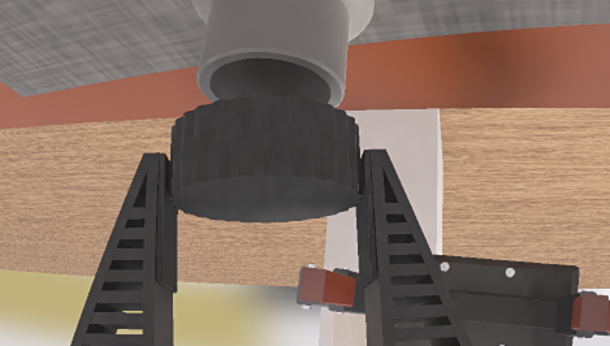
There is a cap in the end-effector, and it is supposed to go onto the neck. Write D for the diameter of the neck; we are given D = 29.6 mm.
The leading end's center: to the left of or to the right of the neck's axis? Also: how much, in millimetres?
0.1 mm right
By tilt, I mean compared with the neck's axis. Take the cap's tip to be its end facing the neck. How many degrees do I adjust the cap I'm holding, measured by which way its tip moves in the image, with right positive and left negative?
6.7°
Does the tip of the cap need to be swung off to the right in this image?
Yes.
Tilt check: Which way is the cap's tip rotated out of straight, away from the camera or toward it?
The tip is rotated 3.8° toward the camera.
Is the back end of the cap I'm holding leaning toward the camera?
No.
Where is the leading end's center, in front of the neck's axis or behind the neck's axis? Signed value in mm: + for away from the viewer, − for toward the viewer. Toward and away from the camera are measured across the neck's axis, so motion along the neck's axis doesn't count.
-2.2
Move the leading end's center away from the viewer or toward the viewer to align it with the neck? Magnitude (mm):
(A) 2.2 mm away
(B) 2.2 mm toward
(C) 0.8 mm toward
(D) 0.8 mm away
A
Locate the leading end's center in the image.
(265, 133)
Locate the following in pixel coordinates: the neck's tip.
(269, 90)
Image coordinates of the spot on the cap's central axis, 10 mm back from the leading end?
(265, 184)
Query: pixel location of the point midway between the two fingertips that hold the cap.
(265, 163)
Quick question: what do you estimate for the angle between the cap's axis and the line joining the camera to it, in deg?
69.5
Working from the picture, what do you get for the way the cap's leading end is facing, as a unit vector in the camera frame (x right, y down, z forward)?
[-0.04, -0.97, 0.26]
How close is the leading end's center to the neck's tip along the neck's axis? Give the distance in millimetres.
10.4 mm
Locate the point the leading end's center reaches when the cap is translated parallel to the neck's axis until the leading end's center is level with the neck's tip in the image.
(271, 85)
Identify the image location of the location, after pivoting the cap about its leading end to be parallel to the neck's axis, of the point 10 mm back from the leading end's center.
(259, 183)
